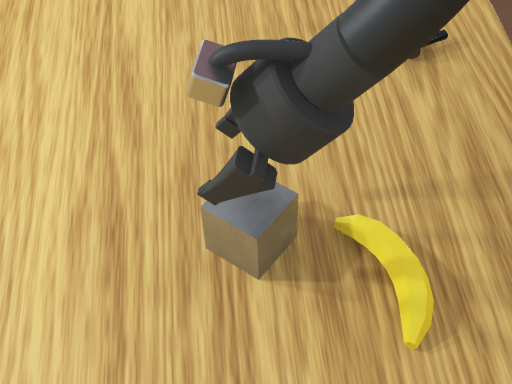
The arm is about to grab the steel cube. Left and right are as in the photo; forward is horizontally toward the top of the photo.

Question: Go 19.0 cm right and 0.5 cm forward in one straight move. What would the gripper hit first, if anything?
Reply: Nothing
